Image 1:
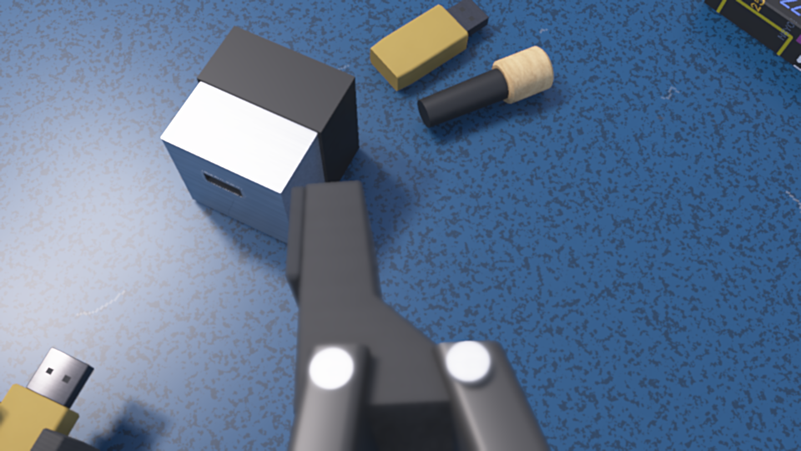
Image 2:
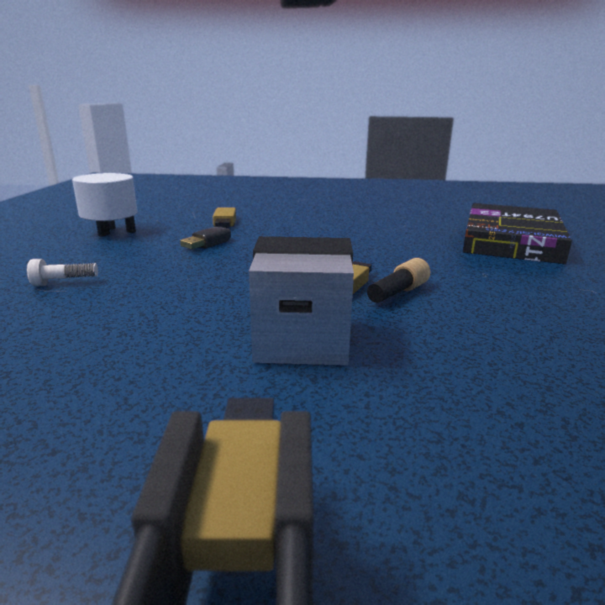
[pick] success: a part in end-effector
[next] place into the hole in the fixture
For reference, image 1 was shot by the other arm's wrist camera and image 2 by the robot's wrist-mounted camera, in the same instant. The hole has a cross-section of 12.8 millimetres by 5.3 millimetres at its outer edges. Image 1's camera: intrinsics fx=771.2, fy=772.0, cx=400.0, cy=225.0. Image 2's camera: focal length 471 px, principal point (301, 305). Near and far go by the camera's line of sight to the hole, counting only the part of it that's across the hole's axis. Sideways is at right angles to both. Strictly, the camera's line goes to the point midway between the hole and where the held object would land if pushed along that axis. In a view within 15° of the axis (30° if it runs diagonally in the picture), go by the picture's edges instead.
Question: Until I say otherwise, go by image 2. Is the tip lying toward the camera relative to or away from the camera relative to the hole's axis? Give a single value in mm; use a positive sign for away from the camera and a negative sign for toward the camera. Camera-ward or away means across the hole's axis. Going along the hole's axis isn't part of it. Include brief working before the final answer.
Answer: Image 2: tip at (251, 404), hole at (295, 306)
Image 1: tip at (73, 357), hole at (223, 184)
Let g be the gap along the axis, d the offset away from image 2's camera, and s the offset to the right in image 2
s ≈ -8.7 mm
In image 2 it looks 26.8 mm out along the axis: 0.41 g + 0.91 d + 0.05 s = 26.8
In image 1 it looks 60.7 mm out along the axis: 0.95 g + 0.3 d - 0.08 s = 60.7
Solving: g = 62.6 mm, d = 1.7 mm
=> 1.7

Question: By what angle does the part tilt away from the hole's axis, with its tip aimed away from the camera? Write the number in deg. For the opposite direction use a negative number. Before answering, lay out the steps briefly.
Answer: If it were straight, the part would be seen about 37° from end-on
It's seen about 37° from end-on
Its back end leans 37 - 37 = 0°
=> 0

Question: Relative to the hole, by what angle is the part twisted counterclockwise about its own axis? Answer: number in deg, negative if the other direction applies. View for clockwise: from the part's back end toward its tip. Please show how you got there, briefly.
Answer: Across its tip, its midline runs from (228, 404) to (274, 404)
Matched to the hole, that would run from (228, 403) to (274, 404)
So it's rolled about 1° counterclockwise
=> 1

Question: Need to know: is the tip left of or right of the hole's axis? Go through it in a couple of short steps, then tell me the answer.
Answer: Tip at (251, 404), hole at (295, 306)
Gap along the axis ≈ 62.5 mm
Pushed straight in, it lands at (272, 306)
Its miss has a component of 22.7 px left
Scale that way ≈ 2.6 px/mm
Offset = 22.7 / 2.6 = 8.7 mm
=> left

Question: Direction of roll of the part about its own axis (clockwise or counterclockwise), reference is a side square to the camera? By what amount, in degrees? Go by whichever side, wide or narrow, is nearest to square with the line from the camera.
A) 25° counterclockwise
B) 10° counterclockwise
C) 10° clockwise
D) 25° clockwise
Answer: B

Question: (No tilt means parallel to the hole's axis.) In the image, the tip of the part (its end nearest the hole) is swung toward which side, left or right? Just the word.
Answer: left
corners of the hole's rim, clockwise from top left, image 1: (202, 172), (240, 189), (243, 197), (206, 180)
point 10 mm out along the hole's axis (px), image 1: (205, 212)
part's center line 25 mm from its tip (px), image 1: (18, 444)
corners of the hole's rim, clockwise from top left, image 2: (278, 299), (312, 300), (312, 313), (279, 312)
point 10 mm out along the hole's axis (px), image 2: (294, 317)
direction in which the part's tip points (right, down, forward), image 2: [0.00, -0.43, 0.90]
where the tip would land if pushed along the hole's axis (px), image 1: (197, 173)

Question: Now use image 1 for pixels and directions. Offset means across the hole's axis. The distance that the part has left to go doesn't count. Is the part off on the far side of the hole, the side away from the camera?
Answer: Yes
